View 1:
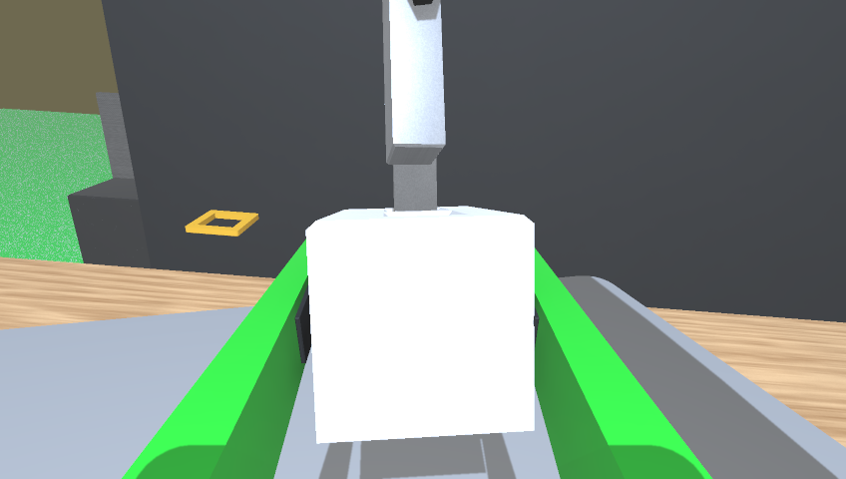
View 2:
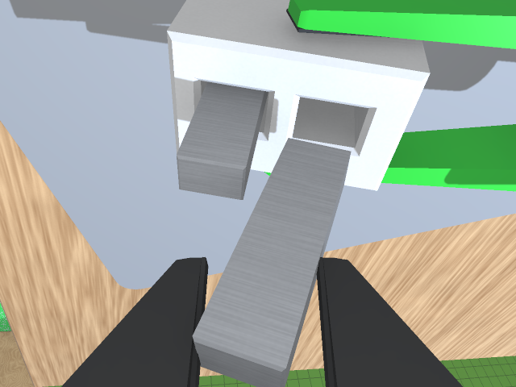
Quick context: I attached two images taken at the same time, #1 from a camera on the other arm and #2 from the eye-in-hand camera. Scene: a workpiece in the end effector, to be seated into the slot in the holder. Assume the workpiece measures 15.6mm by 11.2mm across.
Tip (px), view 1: (414, 156)
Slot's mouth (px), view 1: (421, 213)
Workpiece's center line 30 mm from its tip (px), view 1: (410, 29)
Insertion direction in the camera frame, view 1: [0.03, 0.99, 0.11]
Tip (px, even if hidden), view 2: (317, 160)
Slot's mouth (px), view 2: (328, 127)
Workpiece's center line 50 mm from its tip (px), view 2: (249, 339)
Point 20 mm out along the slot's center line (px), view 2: (325, 178)
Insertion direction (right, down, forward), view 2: [0.14, -0.73, 0.67]
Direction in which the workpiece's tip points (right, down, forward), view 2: [0.32, -0.68, 0.66]
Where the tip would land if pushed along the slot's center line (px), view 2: (319, 129)
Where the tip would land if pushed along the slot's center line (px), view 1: (415, 213)

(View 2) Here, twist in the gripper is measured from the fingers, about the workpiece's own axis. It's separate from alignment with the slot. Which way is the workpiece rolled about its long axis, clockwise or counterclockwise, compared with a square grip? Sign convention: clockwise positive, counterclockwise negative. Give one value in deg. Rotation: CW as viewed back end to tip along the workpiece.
0

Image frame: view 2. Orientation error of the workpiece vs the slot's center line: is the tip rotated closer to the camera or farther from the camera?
Farther

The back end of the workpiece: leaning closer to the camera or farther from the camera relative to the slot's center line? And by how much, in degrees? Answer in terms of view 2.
Closer, 2 degrees

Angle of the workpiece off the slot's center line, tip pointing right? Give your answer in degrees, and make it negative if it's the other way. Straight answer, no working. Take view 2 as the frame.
11

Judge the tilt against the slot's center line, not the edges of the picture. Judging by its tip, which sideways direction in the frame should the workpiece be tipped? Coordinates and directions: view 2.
Left

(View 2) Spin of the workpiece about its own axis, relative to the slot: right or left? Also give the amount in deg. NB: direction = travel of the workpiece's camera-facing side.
Left, 5 degrees

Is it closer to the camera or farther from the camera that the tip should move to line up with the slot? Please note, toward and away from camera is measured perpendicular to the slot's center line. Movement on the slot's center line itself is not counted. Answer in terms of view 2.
Closer

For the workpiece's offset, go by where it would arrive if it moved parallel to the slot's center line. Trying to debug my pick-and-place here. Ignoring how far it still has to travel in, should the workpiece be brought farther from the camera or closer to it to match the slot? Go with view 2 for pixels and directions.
Closer
